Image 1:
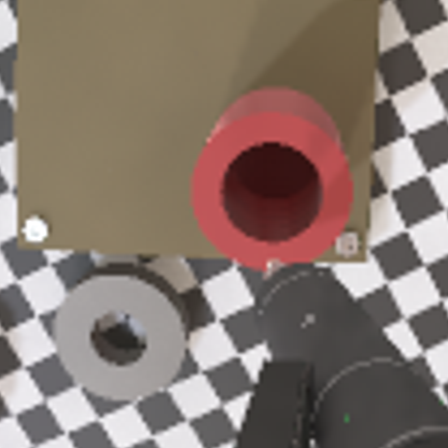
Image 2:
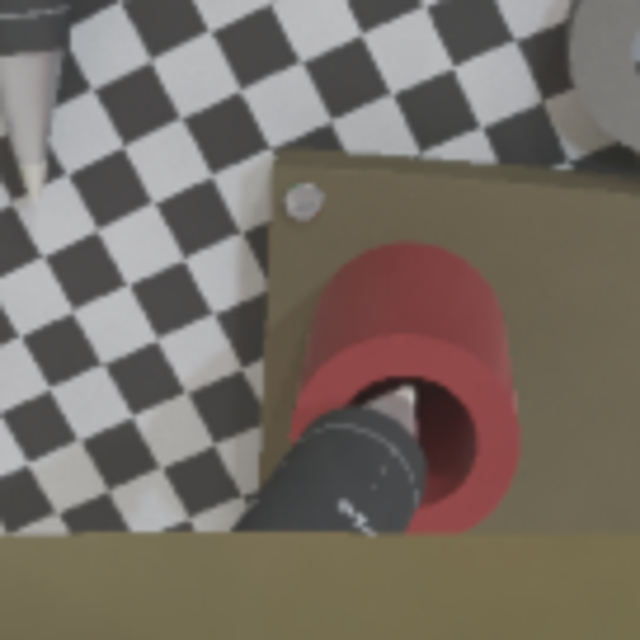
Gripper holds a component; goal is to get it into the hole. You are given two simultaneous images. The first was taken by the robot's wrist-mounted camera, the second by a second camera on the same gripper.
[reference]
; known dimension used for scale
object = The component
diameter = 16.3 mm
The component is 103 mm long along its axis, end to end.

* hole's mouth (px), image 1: (271, 193)
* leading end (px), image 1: (271, 264)
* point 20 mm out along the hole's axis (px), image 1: (269, 216)
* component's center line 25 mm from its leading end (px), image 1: (298, 305)
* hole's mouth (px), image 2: (405, 443)
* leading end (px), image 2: (407, 393)
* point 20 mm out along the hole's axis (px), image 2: (403, 503)
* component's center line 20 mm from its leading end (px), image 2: (372, 449)
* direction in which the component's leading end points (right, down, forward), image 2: [0.31, -0.48, 0.82]
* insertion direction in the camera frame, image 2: [0.12, -0.50, 0.86]
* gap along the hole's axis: 10.6 mm
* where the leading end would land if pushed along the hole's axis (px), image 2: (407, 365)
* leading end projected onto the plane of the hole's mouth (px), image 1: (272, 249)
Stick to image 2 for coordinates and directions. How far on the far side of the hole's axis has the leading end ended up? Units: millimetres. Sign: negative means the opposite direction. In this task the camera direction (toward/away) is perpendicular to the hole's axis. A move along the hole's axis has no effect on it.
-11.7
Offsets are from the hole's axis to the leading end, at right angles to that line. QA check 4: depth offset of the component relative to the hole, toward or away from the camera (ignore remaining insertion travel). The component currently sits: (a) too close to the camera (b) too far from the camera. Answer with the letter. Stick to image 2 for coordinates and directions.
a
